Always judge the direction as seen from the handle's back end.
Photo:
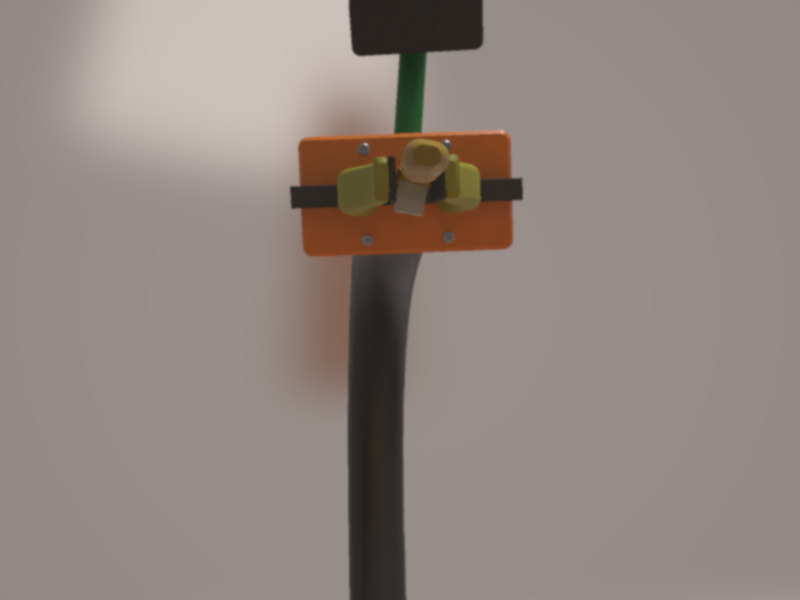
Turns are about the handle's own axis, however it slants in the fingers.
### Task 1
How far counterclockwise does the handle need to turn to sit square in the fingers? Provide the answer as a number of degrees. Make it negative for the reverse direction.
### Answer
-12

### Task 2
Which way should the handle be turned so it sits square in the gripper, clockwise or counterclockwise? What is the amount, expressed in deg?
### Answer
12° clockwise
